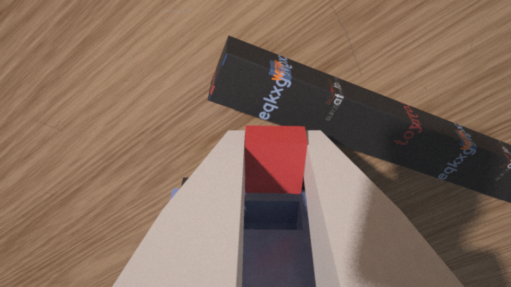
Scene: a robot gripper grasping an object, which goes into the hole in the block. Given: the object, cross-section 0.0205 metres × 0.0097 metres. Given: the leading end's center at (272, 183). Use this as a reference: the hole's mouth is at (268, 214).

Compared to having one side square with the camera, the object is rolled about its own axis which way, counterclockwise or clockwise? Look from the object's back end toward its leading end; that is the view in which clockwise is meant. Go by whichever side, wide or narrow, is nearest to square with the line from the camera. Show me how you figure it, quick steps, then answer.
Across its leading end, its midline runs from (245, 183) to (299, 184)
Square to the camera, that would run from (245, 181) to (299, 185)
So it's rolled about 5° counterclockwise
Final answer: counterclockwise

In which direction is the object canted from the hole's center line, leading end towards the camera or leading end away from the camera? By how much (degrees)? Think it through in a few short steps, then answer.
If it were straight, the object would be seen about 46° from end-on
It's seen about 46° from end-on
Its back end leans 46 - 46 = 0°
Final answer: 0 degrees

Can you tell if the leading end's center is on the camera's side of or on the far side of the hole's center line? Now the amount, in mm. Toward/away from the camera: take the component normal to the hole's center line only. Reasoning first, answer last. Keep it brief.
Leading end at (272, 183), hole at (268, 214)
Gap along the axis ≈ 12.6 mm
Pushed straight in, it lands at (270, 206)
Its miss has a component of 7.9 px away from the camera
Scale that way ≈ 1.92 px/mm
Offset = 7.9 / 1.92 = 4.1 mm
Final answer: 4.1 mm to the far side

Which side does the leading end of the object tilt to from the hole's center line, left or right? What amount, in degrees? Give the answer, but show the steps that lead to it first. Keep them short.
Leading end at (272, 183)
20 mm back along its center line: (275, 141)
If it were straight, that would be at (275, 141)
The difference has a component of 0.0 px right
At about 2.92 px/mm, that's 0.0 / 2.92 = 0.0 mm
Its back end leans asin(0.0 / 20) = 0° that way
Final answer: 0 degrees

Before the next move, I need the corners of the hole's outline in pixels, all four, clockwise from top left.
(236, 200), (299, 201), (303, 230), (235, 229)

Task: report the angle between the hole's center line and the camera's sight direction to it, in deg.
41

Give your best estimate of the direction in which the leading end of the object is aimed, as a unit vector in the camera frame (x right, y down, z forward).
[-0.02, 0.79, 0.61]

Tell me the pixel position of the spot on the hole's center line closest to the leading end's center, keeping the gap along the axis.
(270, 191)

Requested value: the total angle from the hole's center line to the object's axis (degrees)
0
